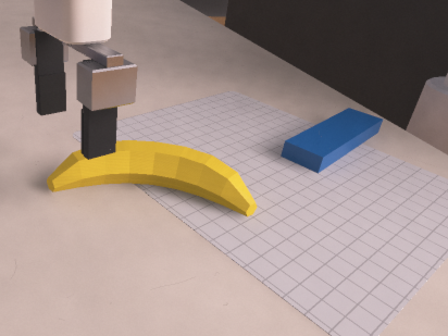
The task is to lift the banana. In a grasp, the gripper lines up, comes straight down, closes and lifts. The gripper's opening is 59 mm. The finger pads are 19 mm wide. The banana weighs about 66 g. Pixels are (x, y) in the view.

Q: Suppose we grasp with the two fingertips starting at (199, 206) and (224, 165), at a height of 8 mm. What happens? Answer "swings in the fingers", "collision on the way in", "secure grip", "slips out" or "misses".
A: secure grip
